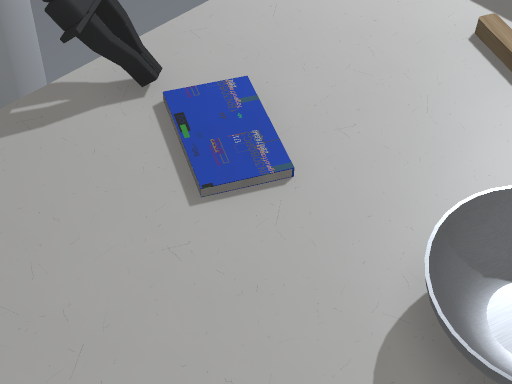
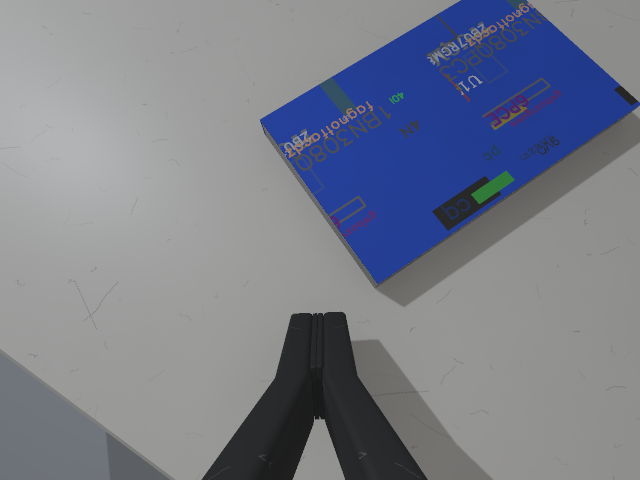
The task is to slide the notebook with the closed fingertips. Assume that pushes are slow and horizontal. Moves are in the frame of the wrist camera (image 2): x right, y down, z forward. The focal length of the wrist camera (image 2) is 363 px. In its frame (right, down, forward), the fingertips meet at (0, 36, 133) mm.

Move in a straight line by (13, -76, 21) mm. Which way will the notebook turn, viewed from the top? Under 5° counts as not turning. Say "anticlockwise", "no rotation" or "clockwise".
clockwise

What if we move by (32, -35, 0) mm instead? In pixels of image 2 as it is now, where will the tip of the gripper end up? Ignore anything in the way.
(407, 241)

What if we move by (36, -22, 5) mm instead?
(415, 276)
